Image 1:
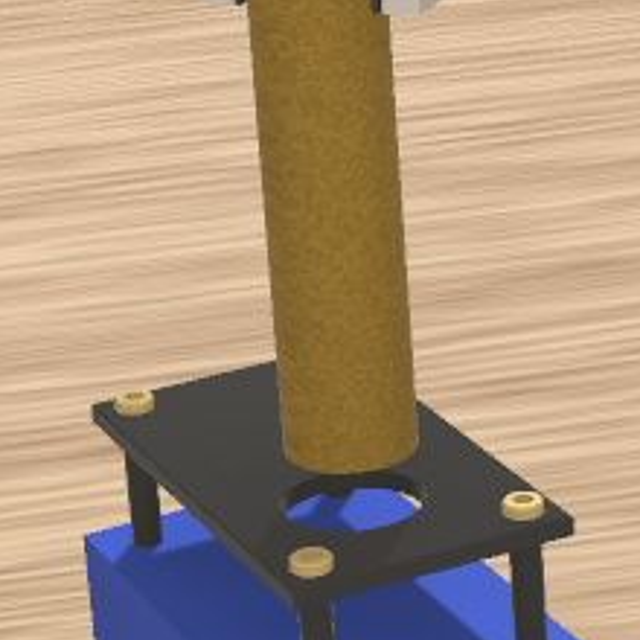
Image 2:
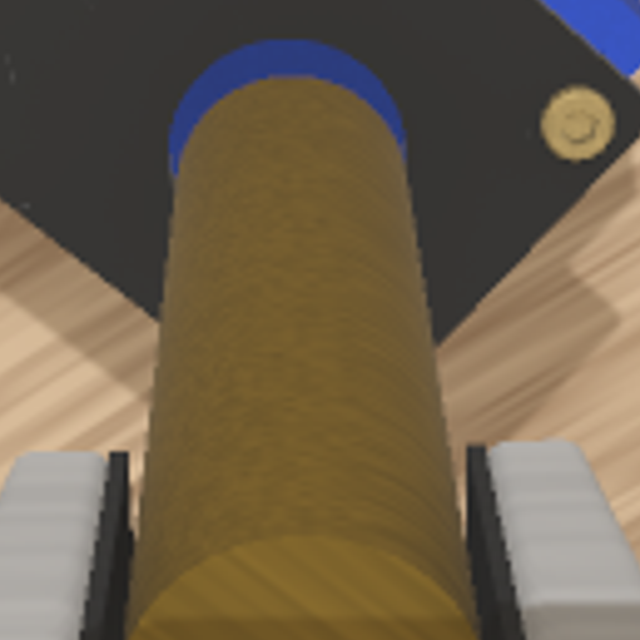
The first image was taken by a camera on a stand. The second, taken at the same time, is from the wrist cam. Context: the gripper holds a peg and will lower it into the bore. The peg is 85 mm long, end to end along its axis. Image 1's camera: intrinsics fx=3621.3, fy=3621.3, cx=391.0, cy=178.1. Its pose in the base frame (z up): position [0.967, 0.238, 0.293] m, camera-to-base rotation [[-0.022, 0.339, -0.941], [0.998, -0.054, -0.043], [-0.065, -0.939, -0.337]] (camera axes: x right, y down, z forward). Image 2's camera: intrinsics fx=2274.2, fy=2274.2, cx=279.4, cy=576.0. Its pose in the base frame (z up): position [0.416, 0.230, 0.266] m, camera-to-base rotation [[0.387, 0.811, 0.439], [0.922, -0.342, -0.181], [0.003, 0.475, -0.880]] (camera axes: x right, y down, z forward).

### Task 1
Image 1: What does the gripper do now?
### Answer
It's lined up and straight, so slide it straight in.
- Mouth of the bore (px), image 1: (353, 499)
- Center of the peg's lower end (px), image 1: (351, 445)
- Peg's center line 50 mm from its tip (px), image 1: (327, 126)
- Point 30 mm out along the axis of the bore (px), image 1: (339, 313)
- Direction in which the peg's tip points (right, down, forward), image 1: [0.07, 0.94, 0.34]
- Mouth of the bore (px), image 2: (287, 157)
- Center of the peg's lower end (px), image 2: (291, 188)
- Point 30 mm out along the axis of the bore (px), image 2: (289, 275)
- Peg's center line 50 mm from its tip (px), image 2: (296, 428)
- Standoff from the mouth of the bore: 8.9 mm
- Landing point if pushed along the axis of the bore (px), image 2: (290, 157)
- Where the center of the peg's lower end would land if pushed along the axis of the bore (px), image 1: (355, 500)

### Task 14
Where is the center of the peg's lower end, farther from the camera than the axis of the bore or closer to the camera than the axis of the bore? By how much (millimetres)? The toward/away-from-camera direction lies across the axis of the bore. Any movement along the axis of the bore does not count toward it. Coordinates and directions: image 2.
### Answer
0.0 mm
